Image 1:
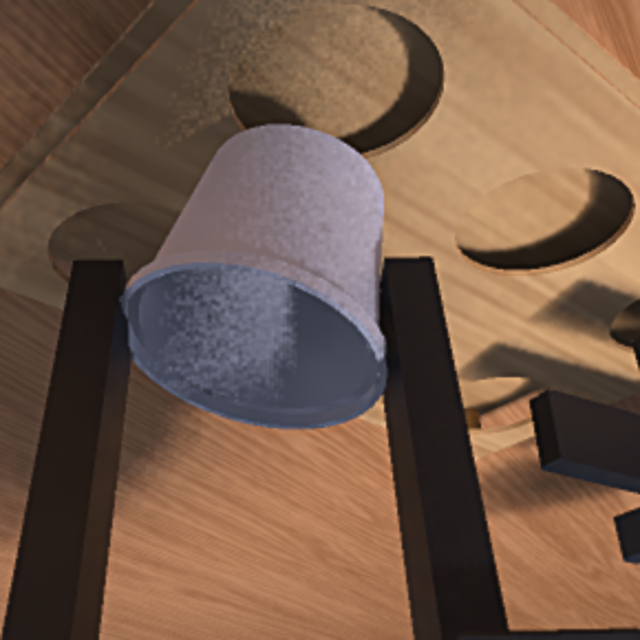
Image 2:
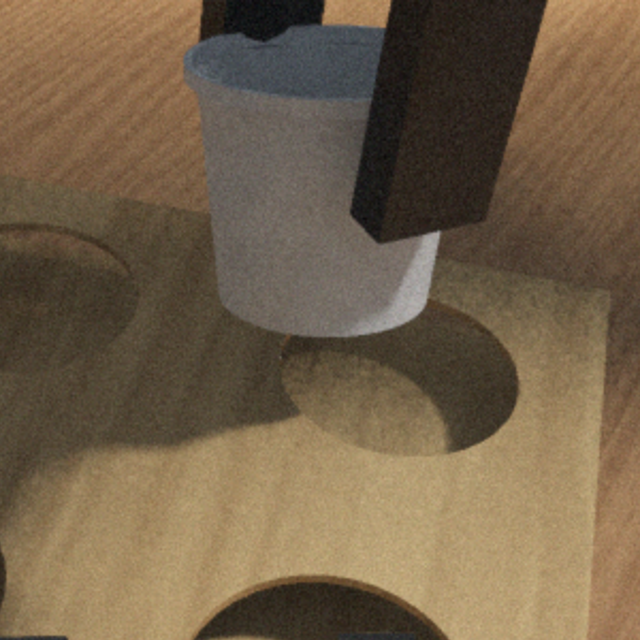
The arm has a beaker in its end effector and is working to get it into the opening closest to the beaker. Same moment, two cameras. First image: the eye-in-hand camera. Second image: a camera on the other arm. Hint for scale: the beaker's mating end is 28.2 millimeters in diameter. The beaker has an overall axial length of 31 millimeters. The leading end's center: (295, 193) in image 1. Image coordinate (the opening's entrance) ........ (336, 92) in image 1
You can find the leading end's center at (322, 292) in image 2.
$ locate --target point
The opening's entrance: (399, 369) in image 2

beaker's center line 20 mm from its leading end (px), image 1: (266, 291)
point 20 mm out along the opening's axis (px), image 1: (349, 187)
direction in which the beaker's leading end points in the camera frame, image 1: [0.22, -0.68, 0.70]
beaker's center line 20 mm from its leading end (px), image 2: (328, 145)
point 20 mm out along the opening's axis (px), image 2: (422, 256)
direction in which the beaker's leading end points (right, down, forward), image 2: [0.00, 0.83, 0.55]
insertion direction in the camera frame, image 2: [-0.06, 0.66, 0.75]
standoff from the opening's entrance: 12 mm
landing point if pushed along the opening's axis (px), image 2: (313, 358)
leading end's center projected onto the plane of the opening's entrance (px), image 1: (291, 138)
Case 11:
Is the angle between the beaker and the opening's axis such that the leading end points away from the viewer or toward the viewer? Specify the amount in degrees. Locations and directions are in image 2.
15° toward
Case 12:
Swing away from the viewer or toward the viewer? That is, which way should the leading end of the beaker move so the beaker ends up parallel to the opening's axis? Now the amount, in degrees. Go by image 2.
15° away
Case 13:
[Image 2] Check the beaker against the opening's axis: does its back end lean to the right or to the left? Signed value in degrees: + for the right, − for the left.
-6
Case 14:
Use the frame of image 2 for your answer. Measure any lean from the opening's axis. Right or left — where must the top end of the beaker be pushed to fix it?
It must be pushed to the right.
